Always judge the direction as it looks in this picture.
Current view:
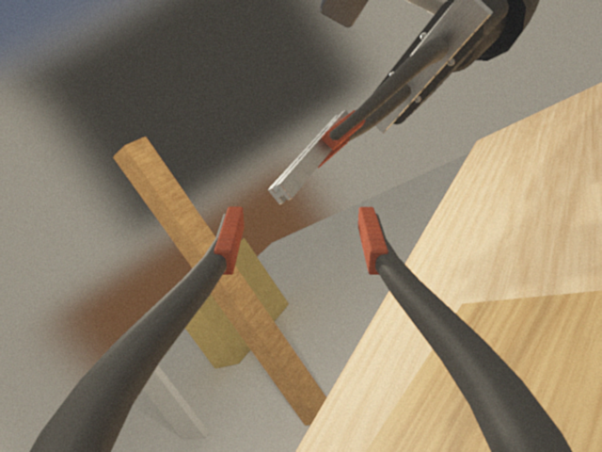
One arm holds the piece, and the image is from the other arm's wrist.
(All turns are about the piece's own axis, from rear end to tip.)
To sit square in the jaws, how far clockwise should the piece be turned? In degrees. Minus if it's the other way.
-17
